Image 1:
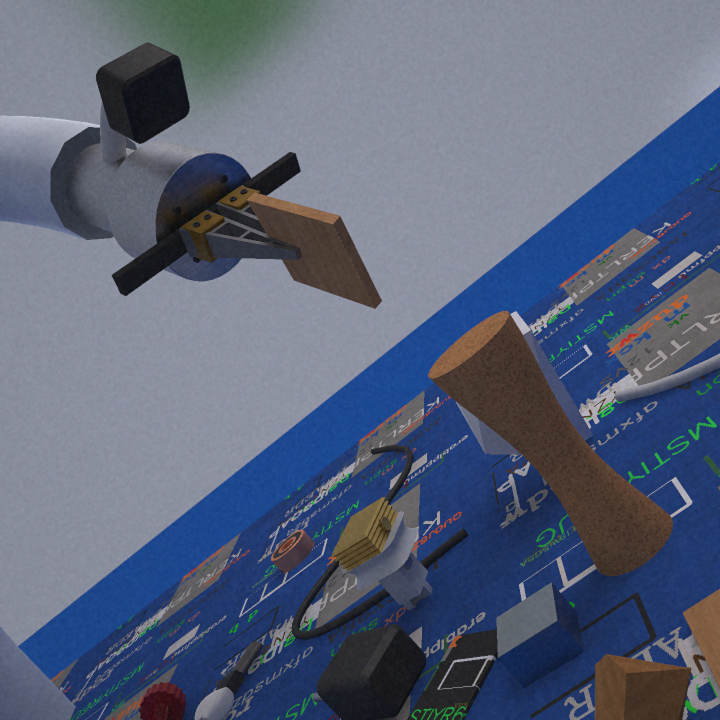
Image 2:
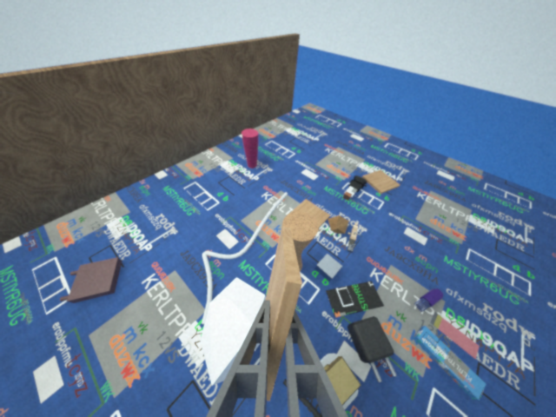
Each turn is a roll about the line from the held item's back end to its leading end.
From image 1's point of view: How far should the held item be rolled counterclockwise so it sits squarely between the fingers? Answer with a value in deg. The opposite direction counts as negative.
-12

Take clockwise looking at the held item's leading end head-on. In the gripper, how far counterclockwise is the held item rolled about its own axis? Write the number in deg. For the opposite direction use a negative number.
12

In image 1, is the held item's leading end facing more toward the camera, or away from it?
toward
